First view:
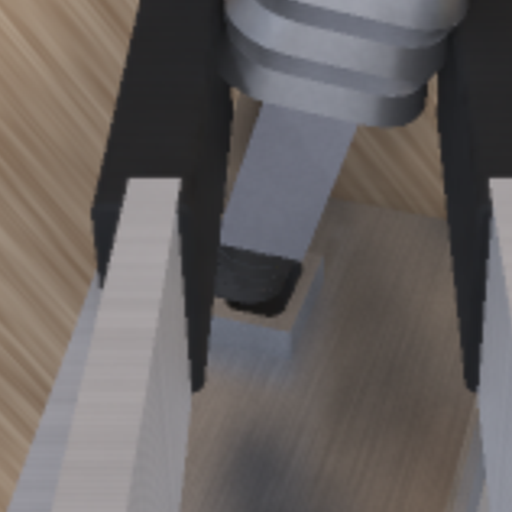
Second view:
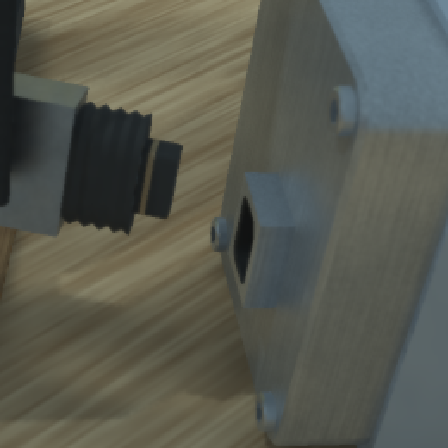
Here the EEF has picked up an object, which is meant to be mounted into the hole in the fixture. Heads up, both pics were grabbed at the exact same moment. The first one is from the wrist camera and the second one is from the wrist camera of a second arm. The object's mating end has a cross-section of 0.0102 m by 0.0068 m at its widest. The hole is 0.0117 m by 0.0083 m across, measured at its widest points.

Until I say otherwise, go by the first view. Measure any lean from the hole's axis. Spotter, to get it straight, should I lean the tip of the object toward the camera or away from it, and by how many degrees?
Toward the camera, 7°
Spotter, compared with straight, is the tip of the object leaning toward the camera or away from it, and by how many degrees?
Away from the camera, 7°
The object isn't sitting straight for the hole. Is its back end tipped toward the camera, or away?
Toward
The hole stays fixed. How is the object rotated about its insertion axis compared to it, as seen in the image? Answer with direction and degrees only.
counterclockwise 16 degrees
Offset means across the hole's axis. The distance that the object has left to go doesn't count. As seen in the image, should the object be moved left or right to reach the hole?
Right
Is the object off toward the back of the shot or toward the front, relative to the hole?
Toward the front
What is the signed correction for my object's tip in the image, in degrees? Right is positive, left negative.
16°
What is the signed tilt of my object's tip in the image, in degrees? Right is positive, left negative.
-16°
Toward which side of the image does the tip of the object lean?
Left
